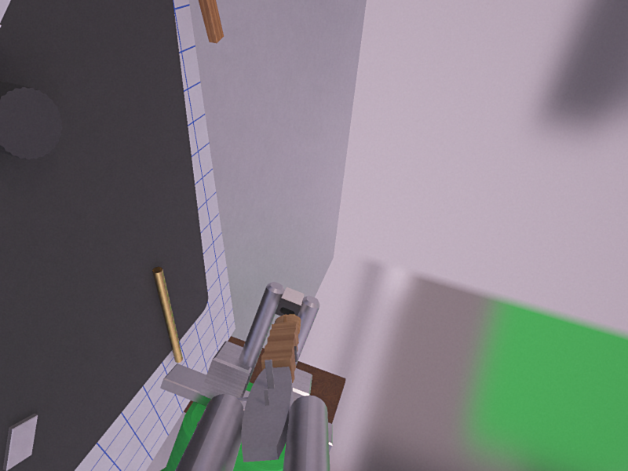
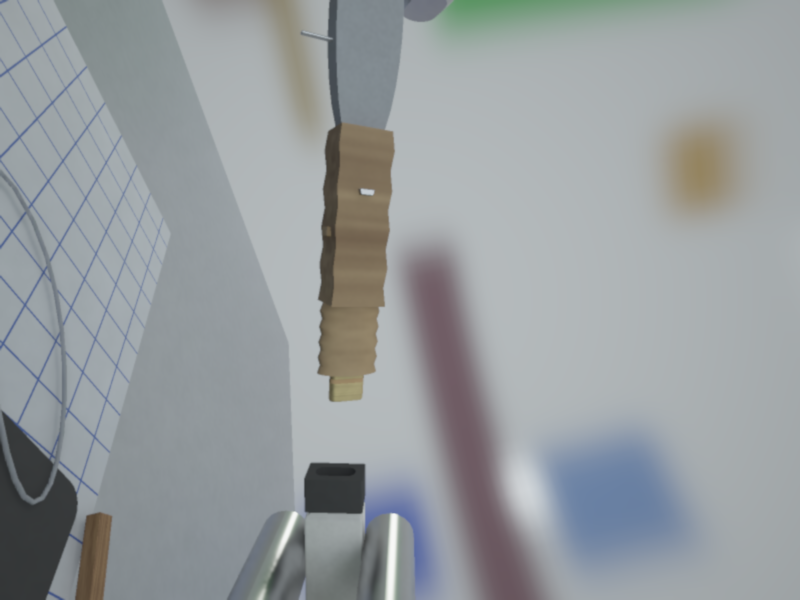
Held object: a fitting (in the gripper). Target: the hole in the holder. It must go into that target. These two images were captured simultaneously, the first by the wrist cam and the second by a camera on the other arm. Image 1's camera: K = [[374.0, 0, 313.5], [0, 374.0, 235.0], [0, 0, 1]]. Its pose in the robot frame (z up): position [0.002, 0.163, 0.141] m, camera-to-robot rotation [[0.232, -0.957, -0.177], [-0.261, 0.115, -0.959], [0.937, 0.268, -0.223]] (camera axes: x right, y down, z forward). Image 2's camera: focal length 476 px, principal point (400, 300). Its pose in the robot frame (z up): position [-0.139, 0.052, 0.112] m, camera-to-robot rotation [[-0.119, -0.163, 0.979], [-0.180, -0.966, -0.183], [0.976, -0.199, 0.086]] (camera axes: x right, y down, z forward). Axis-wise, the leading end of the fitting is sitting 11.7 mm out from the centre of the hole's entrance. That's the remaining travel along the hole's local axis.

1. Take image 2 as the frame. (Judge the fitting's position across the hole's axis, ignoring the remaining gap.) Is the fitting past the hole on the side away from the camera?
Yes
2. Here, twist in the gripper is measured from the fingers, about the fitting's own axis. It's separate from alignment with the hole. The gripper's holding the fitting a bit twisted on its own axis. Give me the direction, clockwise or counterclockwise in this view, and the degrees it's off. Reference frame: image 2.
Counterclockwise, 6°
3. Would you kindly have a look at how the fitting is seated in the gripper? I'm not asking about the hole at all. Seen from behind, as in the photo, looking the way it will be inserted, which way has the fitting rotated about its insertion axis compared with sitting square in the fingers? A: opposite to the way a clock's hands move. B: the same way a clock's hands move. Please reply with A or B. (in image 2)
A
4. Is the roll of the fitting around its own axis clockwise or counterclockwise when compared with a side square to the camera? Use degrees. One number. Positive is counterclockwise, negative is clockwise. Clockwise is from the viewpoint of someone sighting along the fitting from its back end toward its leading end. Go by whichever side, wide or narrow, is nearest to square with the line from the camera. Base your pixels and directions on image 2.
+20
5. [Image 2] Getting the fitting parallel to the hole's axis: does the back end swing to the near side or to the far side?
near side
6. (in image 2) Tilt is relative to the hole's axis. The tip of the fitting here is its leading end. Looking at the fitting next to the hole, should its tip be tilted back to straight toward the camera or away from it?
Its tip should be tilted back away from the camera.
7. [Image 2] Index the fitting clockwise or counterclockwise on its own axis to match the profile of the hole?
clockwise
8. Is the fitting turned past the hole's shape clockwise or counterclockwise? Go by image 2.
counterclockwise
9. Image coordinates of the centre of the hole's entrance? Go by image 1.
(287, 312)
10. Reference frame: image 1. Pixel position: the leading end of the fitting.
(288, 317)
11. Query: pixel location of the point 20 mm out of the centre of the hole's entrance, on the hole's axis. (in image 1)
(280, 330)
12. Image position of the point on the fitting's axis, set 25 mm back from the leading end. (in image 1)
(283, 343)
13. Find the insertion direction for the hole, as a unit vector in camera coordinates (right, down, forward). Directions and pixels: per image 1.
[0.07, -0.17, 0.98]
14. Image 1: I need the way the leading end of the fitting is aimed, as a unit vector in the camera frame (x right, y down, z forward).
[0.01, -0.14, 0.99]
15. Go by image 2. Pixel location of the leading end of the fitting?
(345, 399)
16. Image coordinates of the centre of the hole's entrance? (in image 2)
(335, 471)
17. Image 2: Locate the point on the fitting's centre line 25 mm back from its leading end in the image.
(353, 254)
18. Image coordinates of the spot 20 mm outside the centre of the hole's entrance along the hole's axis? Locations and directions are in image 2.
(335, 358)
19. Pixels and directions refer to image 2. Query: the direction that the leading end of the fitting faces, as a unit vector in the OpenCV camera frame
[-0.07, 0.99, 0.12]
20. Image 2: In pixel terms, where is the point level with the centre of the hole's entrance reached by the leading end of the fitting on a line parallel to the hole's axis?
(345, 462)
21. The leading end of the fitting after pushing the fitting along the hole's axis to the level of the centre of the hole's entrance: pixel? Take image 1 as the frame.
(292, 306)
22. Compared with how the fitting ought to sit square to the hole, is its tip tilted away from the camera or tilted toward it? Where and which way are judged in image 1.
Away from the camera
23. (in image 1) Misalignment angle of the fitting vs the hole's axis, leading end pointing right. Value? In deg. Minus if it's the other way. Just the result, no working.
-3
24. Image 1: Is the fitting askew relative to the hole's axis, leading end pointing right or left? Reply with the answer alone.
left
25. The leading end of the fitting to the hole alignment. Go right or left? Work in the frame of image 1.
left
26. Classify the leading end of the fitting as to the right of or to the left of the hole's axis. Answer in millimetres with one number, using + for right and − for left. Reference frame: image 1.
+1.4
